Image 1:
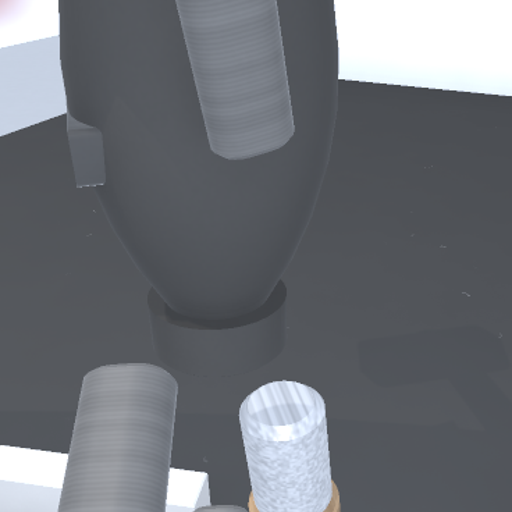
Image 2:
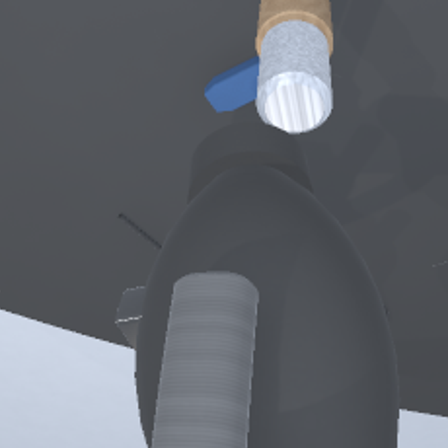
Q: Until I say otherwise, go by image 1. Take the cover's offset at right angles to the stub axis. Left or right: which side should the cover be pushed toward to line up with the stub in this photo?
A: right
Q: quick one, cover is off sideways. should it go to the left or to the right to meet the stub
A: to the right
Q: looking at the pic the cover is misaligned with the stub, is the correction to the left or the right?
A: to the right
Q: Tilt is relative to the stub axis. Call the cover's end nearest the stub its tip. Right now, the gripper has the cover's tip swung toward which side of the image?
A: Left
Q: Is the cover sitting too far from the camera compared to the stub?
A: No
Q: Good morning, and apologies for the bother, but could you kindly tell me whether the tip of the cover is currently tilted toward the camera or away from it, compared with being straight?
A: Toward
